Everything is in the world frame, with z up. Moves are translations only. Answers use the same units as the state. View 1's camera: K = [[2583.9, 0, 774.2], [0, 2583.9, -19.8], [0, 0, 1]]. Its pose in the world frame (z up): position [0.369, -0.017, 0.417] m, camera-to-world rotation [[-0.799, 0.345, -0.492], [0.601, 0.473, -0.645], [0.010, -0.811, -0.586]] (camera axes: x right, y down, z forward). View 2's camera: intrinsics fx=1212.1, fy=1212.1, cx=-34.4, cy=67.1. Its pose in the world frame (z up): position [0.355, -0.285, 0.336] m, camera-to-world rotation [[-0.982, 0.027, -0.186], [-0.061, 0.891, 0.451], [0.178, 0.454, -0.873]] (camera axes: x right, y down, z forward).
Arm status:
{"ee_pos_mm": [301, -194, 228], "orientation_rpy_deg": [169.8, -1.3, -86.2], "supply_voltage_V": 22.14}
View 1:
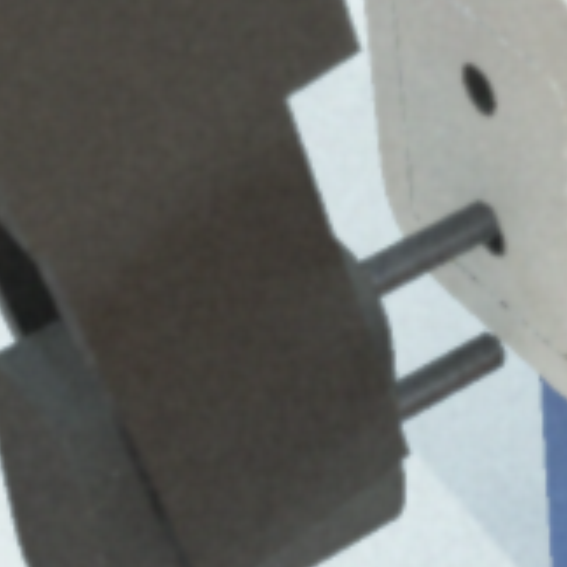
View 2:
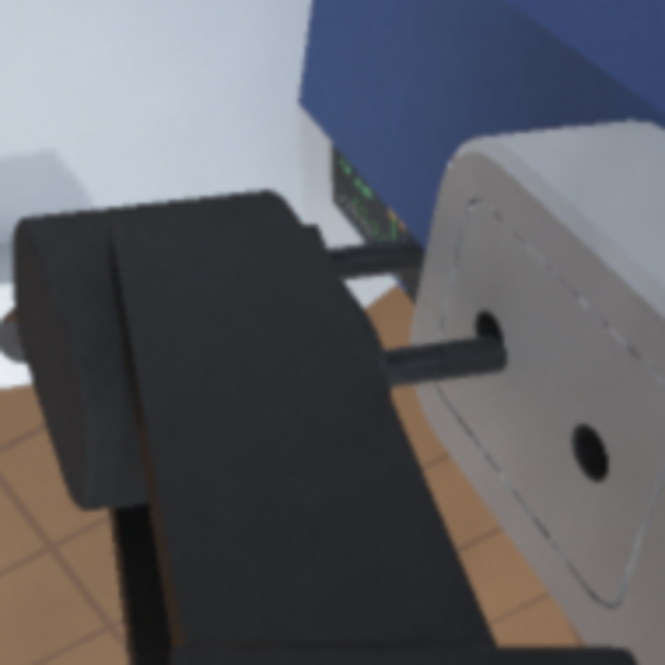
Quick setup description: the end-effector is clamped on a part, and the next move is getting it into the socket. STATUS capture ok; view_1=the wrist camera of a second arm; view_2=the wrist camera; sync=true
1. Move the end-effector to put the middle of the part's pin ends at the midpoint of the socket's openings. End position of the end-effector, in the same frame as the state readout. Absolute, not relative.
[301, -194, 244]
